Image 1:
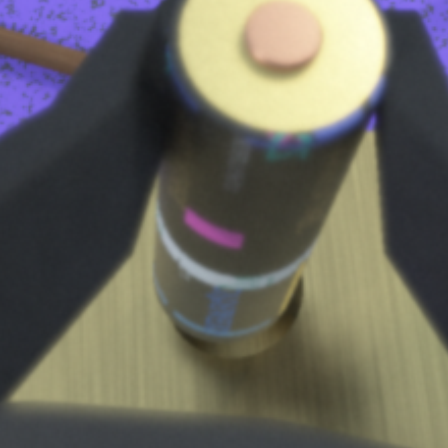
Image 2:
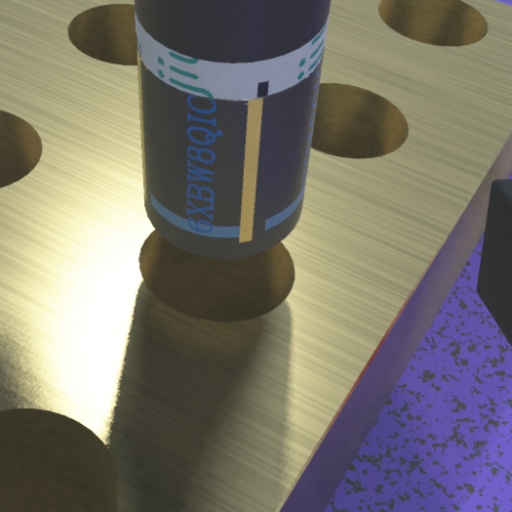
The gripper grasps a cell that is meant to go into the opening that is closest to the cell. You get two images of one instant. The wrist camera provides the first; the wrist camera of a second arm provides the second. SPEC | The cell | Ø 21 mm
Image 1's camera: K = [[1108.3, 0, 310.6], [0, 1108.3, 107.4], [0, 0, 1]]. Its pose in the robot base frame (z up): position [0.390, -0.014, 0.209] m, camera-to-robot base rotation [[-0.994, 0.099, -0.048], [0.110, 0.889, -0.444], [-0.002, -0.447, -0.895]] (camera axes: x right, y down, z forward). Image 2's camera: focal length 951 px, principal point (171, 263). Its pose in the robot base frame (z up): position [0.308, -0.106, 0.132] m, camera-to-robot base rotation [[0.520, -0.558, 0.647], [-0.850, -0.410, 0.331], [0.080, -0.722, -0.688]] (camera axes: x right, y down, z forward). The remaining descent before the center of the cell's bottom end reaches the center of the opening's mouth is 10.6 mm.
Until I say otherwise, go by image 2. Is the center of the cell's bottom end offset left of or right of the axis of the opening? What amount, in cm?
Left, 0.05 cm
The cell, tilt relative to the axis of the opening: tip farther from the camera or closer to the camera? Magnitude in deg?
Farther, 7°
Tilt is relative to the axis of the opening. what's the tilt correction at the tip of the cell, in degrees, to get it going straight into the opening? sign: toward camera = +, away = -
+7°
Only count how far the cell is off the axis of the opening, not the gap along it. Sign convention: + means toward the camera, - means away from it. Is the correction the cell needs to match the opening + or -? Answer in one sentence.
The correction is +.
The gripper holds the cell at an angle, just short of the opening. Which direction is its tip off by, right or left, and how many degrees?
Right, 4 degrees
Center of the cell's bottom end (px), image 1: (223, 273)
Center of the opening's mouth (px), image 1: (233, 288)
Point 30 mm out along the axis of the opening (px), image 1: (219, 220)
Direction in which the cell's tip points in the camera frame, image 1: [-0.15, 0.44, 0.89]
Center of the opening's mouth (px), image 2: (217, 264)
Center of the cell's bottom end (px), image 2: (223, 200)
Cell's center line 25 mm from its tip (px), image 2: (229, 46)
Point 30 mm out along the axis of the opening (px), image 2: (245, 80)
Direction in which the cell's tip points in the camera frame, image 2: [0.01, 0.64, 0.77]
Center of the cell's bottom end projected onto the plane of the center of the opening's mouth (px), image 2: (214, 257)
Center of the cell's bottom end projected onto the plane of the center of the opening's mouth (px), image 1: (228, 294)
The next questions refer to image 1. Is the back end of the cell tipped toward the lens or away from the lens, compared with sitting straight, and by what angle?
Toward the lens, 2°
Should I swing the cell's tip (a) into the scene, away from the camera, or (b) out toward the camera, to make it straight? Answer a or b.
b
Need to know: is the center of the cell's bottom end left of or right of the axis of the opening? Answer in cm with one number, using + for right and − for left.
-0.10
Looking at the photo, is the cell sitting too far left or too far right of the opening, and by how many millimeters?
Too far left, 1.0 mm
